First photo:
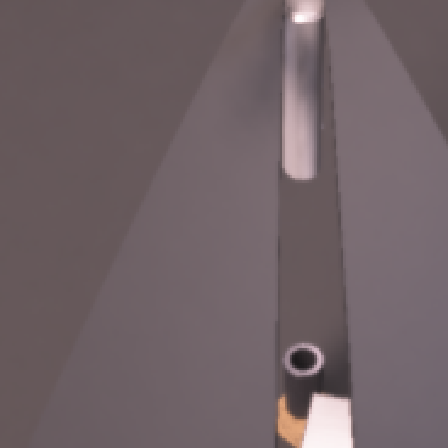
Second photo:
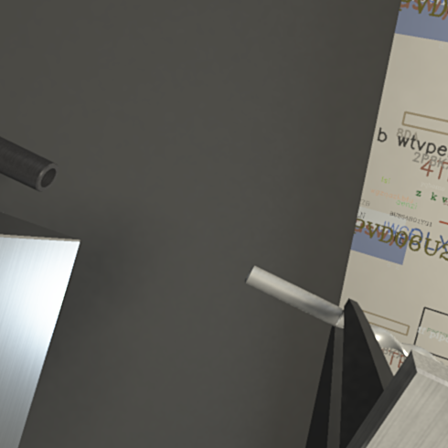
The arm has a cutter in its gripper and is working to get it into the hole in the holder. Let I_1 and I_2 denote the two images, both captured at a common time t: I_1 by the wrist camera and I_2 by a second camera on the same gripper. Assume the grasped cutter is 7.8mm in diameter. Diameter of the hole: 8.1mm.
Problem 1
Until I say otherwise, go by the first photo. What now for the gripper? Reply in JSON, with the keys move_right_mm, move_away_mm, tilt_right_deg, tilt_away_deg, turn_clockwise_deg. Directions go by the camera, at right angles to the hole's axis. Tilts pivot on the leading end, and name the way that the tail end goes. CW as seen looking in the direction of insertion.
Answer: {"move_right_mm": 0.0, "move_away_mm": -0.1, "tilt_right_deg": -1, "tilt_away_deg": -1, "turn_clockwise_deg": 0}
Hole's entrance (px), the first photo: [303, 359]
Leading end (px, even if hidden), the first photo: [302, 169]
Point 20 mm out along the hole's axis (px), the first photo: [303, 323]
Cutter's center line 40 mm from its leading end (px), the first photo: [303, 13]
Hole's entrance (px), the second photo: [48, 177]
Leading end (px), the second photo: [248, 273]
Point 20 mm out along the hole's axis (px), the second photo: [100, 203]
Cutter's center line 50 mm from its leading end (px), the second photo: [357, 326]
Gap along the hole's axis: 81 mm
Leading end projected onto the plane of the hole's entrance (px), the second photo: [48, 177]
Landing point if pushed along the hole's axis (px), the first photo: [303, 359]
